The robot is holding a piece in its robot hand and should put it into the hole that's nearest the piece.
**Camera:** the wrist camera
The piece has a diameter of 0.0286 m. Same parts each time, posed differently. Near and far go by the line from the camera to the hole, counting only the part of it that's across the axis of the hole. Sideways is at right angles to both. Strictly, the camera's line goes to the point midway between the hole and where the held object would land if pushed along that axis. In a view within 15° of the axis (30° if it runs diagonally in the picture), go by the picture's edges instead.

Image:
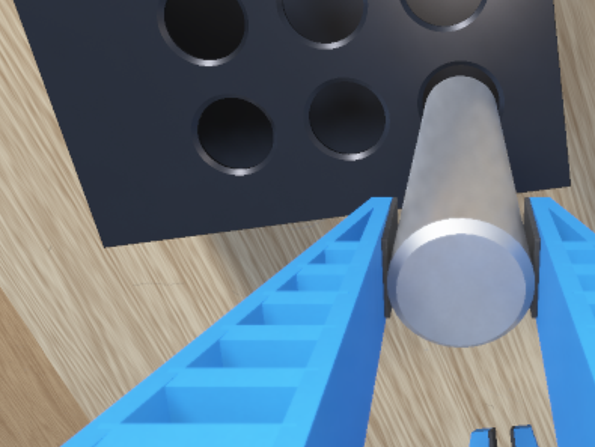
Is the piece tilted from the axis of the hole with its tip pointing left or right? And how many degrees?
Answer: 0°

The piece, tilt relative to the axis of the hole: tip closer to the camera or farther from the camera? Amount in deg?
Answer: 0°
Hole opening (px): [460, 103]
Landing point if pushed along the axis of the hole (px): [460, 103]

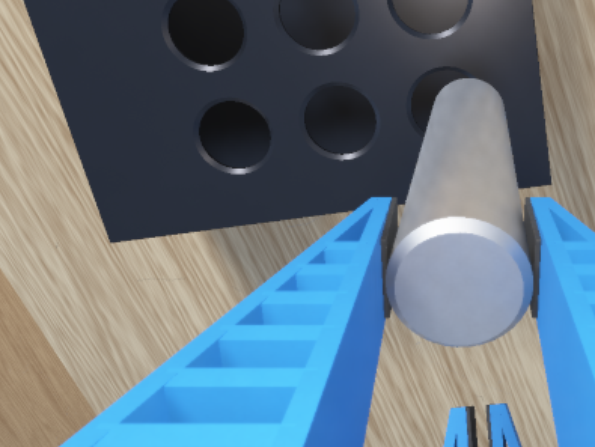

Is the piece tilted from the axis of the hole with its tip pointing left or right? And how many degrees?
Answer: Right, 2°

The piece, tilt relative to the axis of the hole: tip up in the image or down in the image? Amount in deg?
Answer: 0°
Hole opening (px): [447, 106]
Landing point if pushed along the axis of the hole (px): [468, 97]

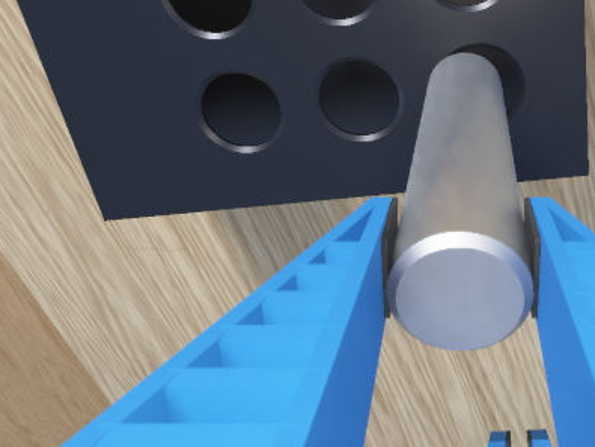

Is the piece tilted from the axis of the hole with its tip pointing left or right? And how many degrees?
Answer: Right, 1°

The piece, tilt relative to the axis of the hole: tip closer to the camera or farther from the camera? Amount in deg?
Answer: 0°
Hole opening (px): [479, 87]
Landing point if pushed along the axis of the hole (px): [464, 86]

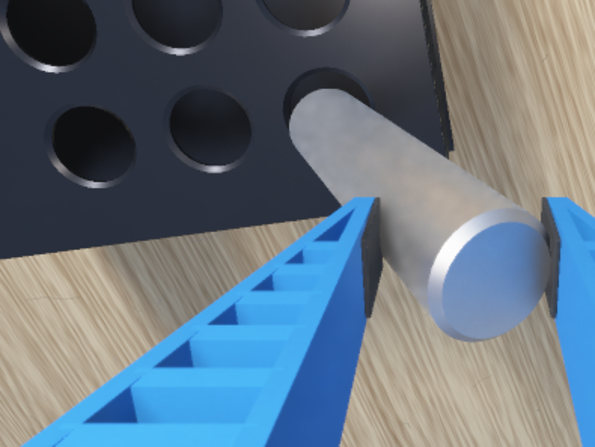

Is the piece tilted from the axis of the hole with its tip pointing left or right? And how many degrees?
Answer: Left, 28°

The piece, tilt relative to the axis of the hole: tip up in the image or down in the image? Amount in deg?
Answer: Down, 1°
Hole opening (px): [329, 112]
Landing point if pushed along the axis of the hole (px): [329, 119]

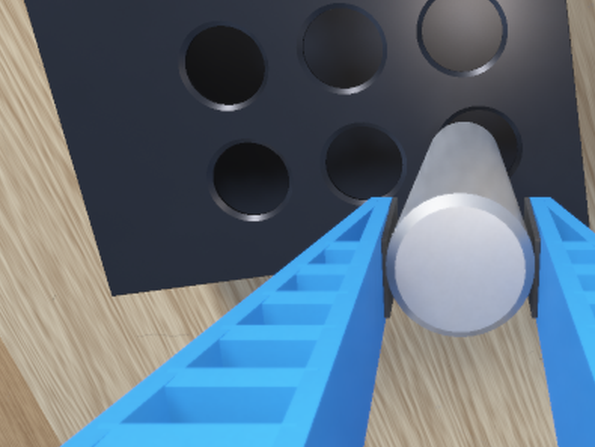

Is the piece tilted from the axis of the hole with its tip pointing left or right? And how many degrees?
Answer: 0°

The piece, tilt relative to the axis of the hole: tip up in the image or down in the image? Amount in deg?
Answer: Down, 6°
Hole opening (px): [478, 149]
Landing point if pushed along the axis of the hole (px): [463, 153]

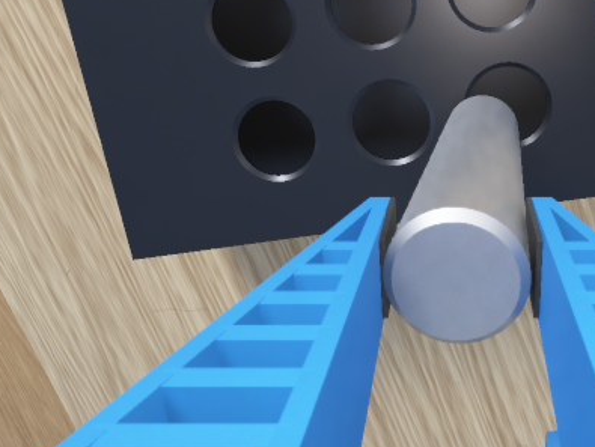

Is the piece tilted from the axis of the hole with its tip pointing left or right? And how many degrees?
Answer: Right, 4°

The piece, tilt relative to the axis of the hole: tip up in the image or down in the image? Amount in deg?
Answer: Up, 1°
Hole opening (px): [507, 106]
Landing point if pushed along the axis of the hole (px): [482, 127]

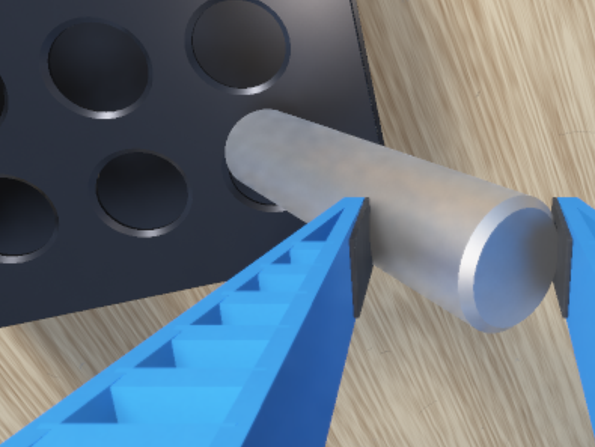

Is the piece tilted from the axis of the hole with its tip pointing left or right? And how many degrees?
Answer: Left, 26°

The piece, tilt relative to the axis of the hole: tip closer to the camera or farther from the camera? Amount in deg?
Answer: Farther, 20°
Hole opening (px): [271, 169]
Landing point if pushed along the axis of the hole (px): [267, 138]

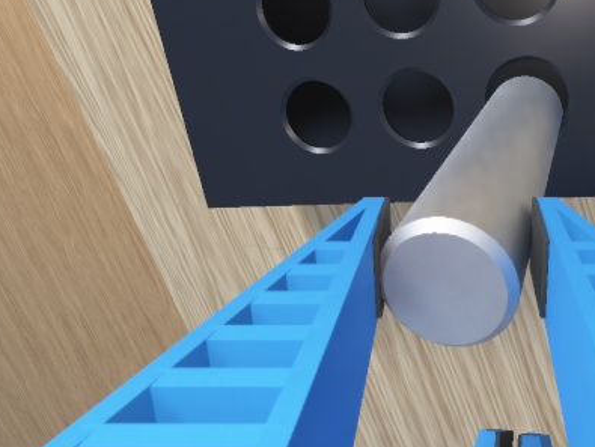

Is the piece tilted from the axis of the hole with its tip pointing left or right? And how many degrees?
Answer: Left, 1°
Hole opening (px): [528, 99]
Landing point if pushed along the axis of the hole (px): [528, 105]
